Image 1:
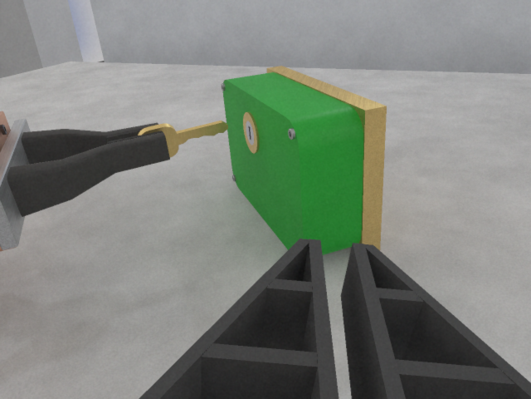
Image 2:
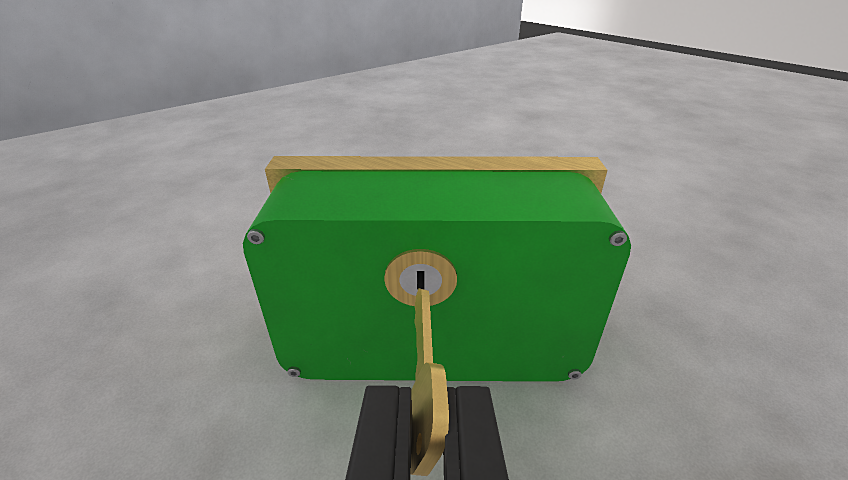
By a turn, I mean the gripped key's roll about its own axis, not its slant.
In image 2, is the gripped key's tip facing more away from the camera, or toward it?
Away

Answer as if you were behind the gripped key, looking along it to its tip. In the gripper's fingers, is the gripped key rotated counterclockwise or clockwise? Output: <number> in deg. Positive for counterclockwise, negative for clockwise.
-17

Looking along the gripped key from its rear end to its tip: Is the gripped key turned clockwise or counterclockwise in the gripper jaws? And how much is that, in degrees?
Clockwise, 17 deg
